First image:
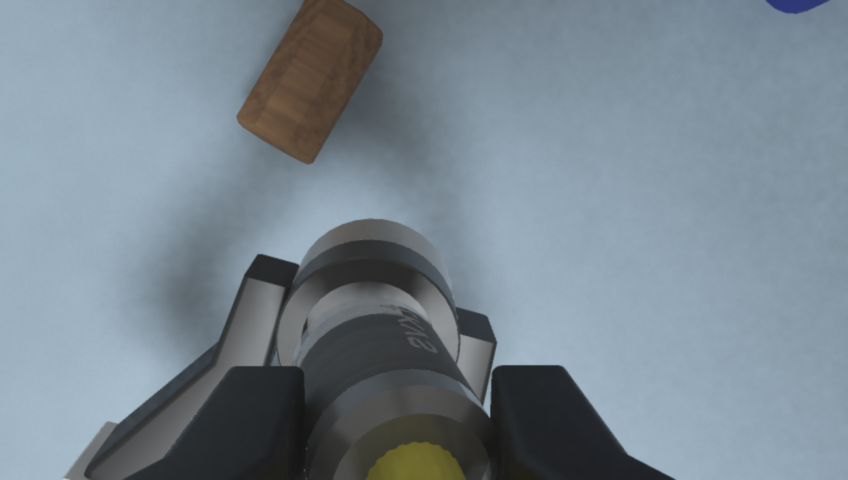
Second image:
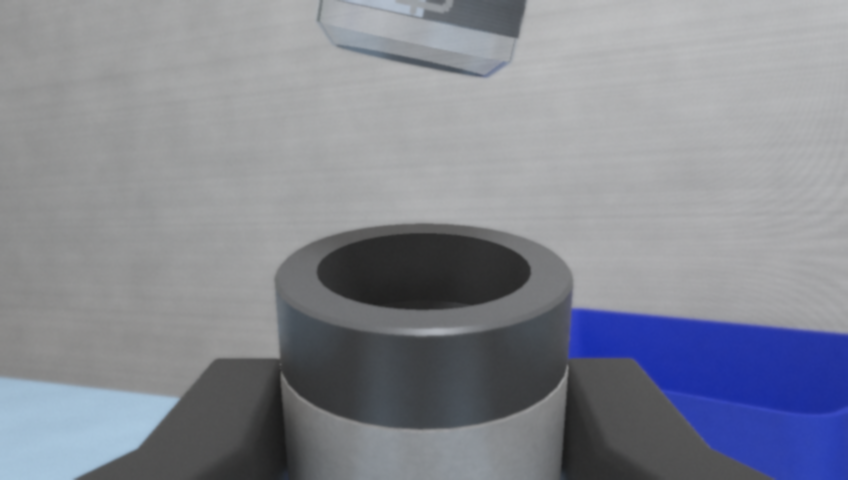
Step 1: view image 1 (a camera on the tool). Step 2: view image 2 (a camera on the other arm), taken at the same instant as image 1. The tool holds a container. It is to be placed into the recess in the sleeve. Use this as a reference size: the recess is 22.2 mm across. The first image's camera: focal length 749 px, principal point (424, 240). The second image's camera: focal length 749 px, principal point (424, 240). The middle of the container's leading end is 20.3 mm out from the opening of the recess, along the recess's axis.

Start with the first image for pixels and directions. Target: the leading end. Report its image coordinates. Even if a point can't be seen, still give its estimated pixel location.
(365, 362)
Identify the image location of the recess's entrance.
(368, 344)
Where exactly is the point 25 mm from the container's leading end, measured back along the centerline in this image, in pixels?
(404, 464)
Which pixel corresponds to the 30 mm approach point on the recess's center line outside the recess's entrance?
(358, 443)
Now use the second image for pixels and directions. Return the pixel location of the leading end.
(410, 60)
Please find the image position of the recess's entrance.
(423, 266)
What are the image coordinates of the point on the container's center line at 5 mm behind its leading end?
(420, 11)
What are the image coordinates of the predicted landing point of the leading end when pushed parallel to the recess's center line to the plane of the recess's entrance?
(412, 245)
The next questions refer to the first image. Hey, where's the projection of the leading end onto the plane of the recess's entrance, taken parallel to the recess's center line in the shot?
(371, 307)
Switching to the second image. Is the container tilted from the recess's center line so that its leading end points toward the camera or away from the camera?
toward
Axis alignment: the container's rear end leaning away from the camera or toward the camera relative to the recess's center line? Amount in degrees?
away, 3°
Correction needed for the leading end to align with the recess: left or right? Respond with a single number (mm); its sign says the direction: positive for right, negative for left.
1
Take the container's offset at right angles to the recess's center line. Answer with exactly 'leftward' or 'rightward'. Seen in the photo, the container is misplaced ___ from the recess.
leftward
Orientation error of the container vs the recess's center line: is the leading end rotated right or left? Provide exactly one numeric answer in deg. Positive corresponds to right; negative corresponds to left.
-12
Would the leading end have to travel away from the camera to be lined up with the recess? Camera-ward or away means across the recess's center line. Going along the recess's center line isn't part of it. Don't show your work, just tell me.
no
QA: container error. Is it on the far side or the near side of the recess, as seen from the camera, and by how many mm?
Far side, 6 mm
